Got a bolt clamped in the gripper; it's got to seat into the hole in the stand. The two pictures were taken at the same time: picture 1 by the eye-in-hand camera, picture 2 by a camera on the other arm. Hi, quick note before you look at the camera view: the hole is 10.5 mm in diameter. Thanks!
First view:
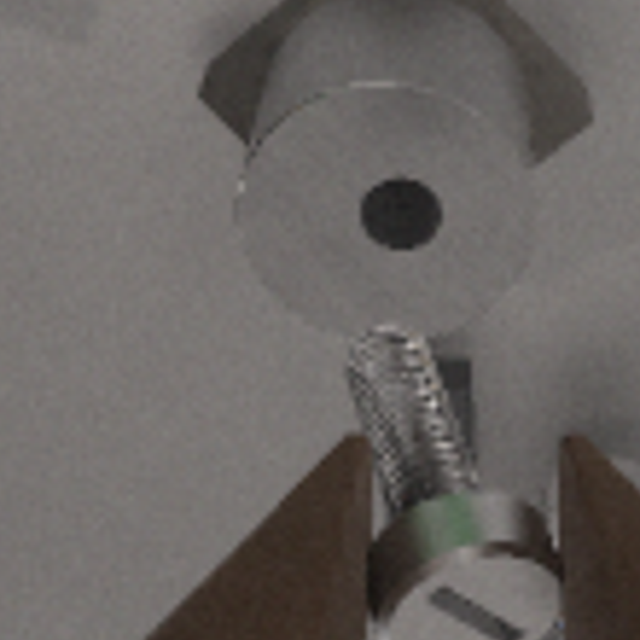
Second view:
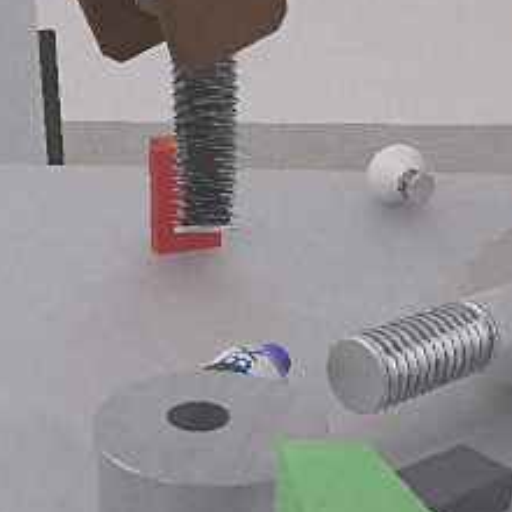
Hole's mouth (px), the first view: (401, 214)
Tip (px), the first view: (384, 355)
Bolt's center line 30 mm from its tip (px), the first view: (451, 547)
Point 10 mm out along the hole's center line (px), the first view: (398, 254)
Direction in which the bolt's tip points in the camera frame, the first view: [-0.26, -0.45, 0.86]
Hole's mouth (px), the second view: (198, 416)
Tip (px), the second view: (207, 231)
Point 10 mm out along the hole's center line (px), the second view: (198, 361)
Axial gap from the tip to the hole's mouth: 31.2 mm
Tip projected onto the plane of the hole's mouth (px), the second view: (205, 416)
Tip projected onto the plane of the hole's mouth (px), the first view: (394, 220)
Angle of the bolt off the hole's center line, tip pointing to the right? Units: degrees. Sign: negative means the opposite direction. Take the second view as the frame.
+1
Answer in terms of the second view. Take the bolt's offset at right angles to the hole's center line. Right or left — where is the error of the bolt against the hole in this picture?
Right
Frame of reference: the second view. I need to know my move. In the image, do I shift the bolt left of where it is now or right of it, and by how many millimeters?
Left of it, 1.1 mm
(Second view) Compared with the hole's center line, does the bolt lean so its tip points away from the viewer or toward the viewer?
Toward
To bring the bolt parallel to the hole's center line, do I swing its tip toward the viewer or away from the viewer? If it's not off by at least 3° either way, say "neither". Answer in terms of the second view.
Away
